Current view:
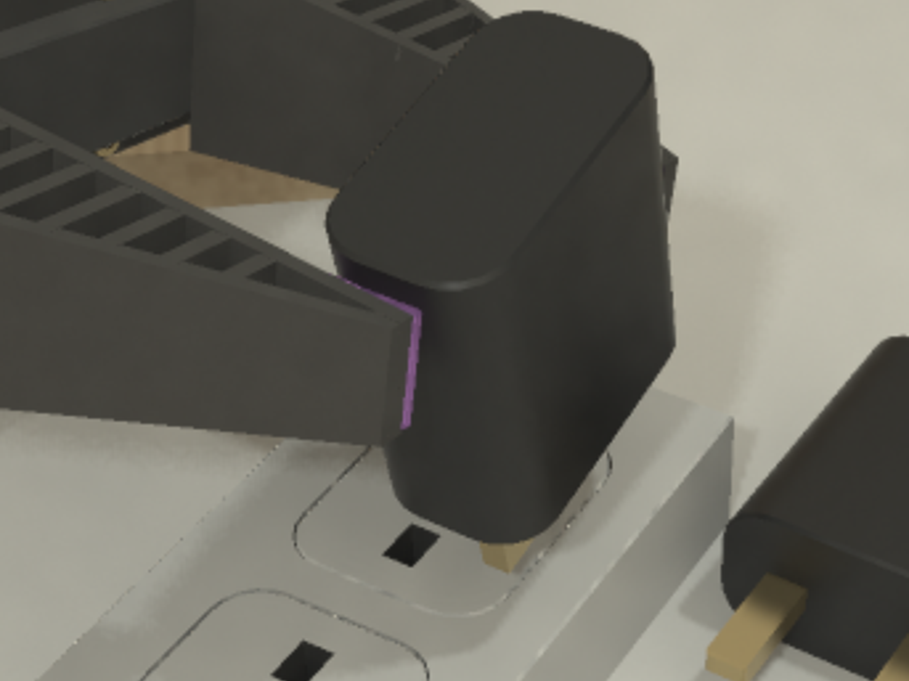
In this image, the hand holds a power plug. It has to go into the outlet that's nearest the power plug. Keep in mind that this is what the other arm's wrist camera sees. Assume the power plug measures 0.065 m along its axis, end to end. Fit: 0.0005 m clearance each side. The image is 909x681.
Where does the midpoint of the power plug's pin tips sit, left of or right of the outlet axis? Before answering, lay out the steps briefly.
Bottom at [550, 494], outlet at [455, 497]
Gap along the axis ≈ 6.4 mm
Pushed straight in, it lands at [551, 528]
Its miss has a component of 94.9 px right
Scale that way ≈ 7.23 px/mm
Offset = 94.9 / 7.23 = 13.1 mm
So: right
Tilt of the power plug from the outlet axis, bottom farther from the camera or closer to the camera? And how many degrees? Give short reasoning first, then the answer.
If it were straight, the power plug would be seen about 48° from end-on
It's seen about 38° from end-on
Its top leans 48 - 38 = 10° closer to the camera, so its bottom points farther from the camera
So: 10° farther
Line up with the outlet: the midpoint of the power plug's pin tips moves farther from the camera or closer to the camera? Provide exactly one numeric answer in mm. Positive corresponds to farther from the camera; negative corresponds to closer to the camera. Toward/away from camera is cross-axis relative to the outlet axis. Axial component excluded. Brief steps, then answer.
Bottom at [550, 494], outlet at [455, 497]
Gap along the axis ≈ 6.4 mm
Pushed straight in, it lands at [551, 528]
Its miss has a component of 35.8 px closer to the camera
Scale that way ≈ 4.91 px/mm
Offset = 35.8 / 4.91 = 7.3 mm
So: 7.3
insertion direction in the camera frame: [0.00, 0.73, 0.69]
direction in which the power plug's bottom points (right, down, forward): [0.07, 0.60, 0.80]
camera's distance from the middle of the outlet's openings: 30.7 cm
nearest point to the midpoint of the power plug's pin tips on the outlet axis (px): [452, 463]
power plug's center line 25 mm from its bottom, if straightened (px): [546, 349]
